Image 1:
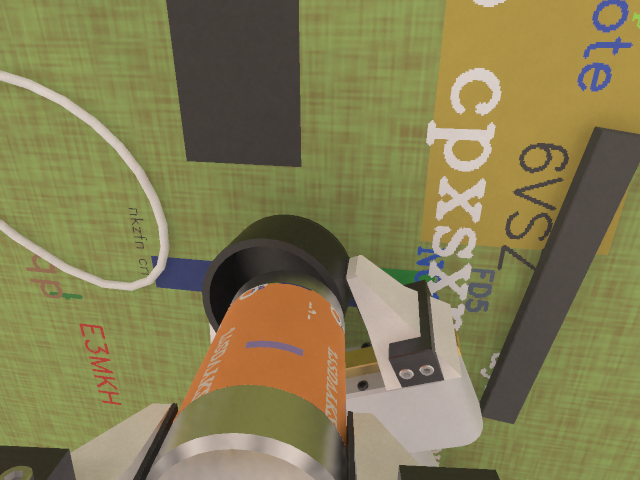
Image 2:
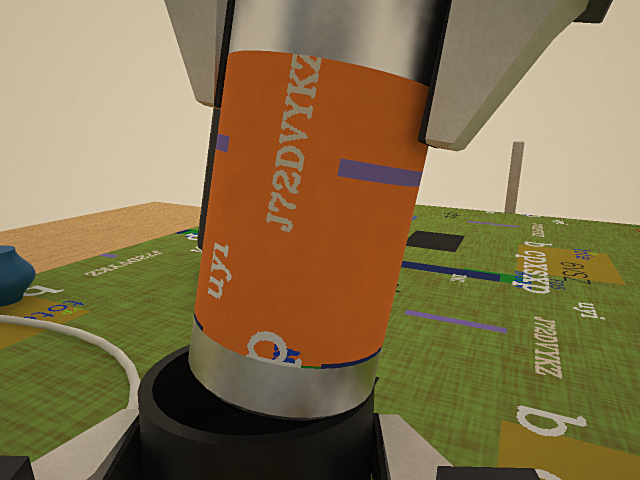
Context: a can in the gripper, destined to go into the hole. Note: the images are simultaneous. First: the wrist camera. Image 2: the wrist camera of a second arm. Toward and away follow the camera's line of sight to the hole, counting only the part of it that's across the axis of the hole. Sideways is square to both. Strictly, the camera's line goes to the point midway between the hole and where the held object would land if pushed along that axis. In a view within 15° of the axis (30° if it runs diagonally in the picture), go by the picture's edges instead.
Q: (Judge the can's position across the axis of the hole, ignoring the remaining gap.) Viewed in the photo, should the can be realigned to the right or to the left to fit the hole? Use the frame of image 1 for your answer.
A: Left
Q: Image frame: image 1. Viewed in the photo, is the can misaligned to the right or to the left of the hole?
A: Right
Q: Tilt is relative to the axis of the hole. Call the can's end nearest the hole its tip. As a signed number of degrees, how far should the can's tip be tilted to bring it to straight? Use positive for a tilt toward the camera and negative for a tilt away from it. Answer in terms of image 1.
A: +7°
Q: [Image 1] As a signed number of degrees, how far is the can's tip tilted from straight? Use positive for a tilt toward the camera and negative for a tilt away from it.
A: -7°
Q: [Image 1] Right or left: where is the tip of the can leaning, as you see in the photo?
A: left
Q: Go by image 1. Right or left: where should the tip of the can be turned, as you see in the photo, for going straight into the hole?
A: right
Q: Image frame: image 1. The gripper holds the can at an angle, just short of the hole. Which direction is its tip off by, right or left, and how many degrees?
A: Left, 8 degrees
